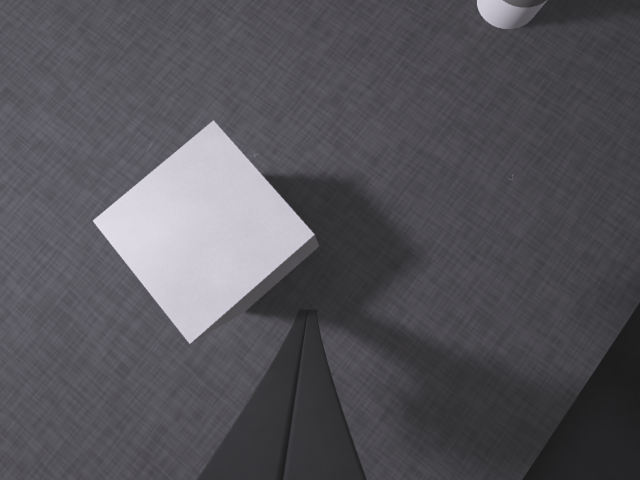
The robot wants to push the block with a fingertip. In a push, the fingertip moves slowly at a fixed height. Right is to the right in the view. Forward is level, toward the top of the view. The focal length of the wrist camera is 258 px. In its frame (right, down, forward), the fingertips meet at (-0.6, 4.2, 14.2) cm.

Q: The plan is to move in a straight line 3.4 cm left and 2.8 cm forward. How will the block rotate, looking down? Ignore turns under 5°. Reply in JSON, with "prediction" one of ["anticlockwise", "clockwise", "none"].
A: {"prediction": "clockwise"}

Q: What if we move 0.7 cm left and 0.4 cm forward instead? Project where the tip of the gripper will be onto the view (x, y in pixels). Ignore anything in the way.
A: (296, 309)
